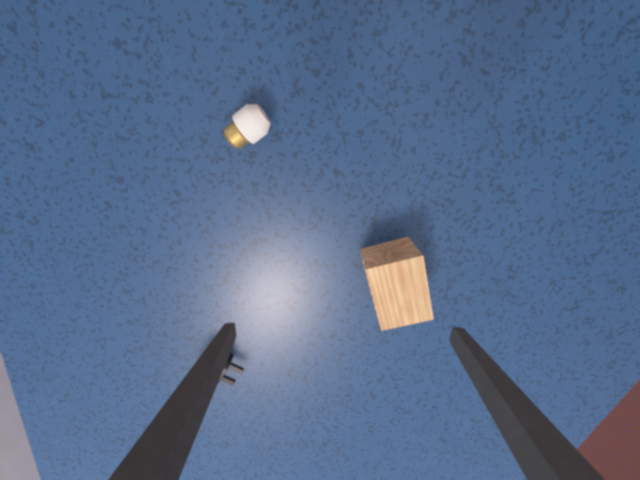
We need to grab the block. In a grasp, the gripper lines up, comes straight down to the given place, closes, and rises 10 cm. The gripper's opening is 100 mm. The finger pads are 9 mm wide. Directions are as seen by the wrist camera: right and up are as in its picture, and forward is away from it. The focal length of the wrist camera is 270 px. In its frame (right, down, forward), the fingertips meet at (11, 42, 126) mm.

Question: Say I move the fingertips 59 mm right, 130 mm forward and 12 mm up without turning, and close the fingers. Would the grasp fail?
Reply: No

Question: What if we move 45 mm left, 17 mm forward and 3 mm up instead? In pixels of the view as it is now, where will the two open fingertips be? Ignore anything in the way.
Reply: (161, 313) and (349, 317)

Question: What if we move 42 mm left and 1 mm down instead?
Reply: (146, 332) and (360, 336)

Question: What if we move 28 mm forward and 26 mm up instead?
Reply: (250, 267) and (427, 270)

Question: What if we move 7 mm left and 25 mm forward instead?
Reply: (236, 314) and (415, 317)

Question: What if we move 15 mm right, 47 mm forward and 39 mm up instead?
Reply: (281, 244) and (438, 246)

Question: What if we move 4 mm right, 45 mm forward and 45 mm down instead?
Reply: (264, 376) and (422, 379)

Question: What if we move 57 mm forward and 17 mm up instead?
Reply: (262, 276) and (409, 279)

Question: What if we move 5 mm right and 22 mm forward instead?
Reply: (257, 315) and (439, 319)
